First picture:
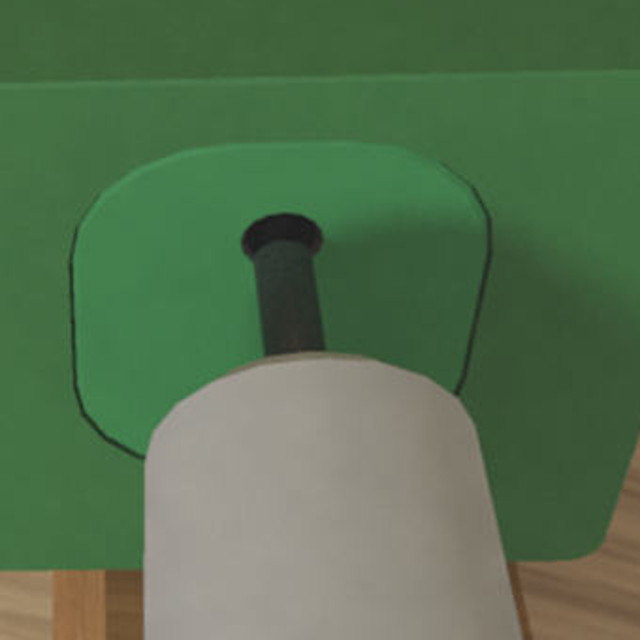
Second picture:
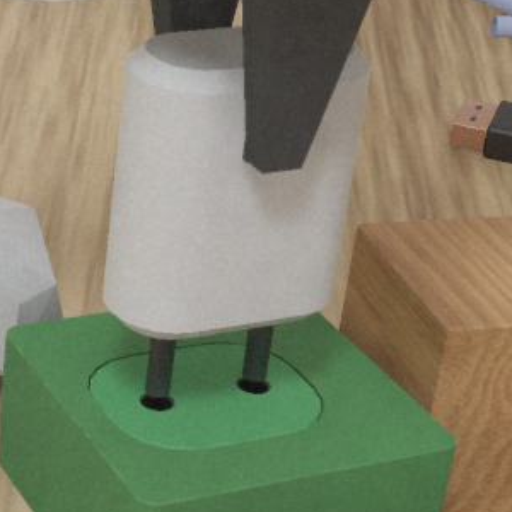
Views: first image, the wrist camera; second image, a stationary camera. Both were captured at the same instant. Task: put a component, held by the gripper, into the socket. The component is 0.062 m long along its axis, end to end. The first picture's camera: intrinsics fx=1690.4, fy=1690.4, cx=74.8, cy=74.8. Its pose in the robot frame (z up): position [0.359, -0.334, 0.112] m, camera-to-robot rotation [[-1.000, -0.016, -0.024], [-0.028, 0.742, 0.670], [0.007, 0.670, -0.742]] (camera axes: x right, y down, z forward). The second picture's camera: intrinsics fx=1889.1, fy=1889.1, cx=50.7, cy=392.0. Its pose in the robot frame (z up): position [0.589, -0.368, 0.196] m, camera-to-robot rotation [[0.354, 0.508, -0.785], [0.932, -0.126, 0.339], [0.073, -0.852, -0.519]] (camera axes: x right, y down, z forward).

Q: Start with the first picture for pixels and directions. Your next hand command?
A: It's lined up and straight, so slide it straight in.
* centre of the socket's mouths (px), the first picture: (274, 323)
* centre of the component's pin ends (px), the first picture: (274, 338)
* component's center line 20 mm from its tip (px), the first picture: (302, 568)
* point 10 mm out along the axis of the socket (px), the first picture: (287, 429)
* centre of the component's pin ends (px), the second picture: (205, 385)
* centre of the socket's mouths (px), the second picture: (205, 393)
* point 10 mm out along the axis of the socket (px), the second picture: (212, 343)
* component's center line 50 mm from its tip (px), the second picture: (242, 117)
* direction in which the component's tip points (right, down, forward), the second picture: [-0.07, 0.85, 0.52]
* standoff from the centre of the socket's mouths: 1.7 mm
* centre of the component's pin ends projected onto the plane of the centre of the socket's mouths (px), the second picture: (204, 394)
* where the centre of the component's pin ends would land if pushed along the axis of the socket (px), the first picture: (272, 320)
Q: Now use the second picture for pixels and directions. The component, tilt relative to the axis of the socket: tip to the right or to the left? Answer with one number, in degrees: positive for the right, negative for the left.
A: 0
